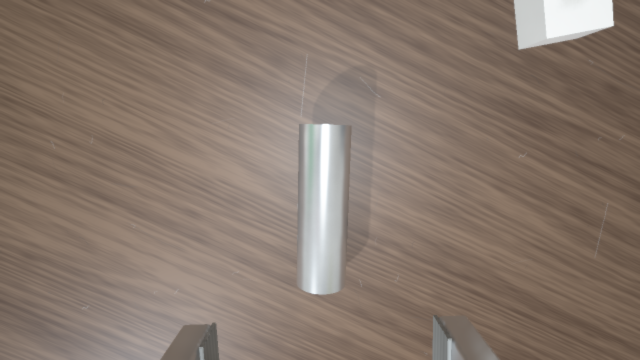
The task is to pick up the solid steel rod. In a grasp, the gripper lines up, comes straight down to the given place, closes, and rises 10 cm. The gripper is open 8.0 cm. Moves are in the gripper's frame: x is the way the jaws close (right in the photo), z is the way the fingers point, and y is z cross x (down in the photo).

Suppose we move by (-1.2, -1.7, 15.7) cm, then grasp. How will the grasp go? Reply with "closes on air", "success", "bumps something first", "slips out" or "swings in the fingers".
success

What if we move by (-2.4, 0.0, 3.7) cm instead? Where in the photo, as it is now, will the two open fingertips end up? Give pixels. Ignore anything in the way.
(190, 299) and (357, 293)

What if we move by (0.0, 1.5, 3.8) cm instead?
(243, 325) and (406, 319)

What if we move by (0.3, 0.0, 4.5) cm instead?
(249, 289) and (408, 284)

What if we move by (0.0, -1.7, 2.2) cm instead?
(229, 277) and (416, 270)

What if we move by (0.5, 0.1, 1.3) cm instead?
(239, 327) and (434, 320)

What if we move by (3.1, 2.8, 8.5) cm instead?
(309, 299) and (435, 295)

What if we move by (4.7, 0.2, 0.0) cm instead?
(345, 345) and (558, 338)

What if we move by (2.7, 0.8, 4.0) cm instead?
(298, 308) and (461, 303)
